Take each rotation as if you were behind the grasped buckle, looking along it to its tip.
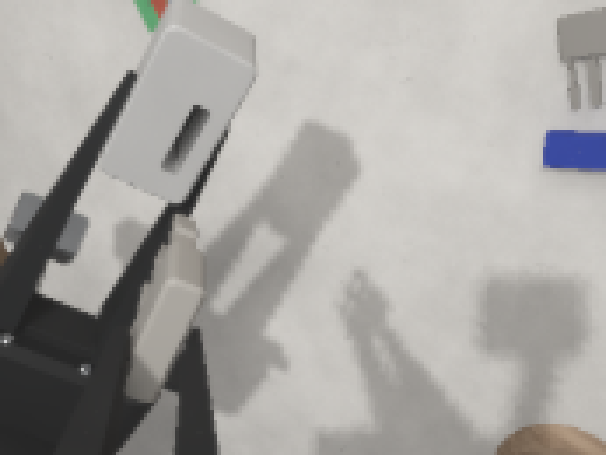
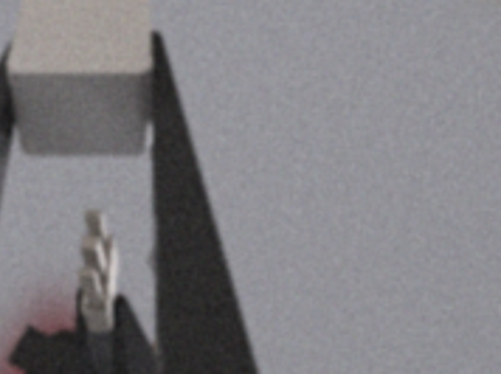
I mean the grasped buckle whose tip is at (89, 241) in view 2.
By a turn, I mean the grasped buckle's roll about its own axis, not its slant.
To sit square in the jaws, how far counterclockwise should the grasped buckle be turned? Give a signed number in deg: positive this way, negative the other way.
23
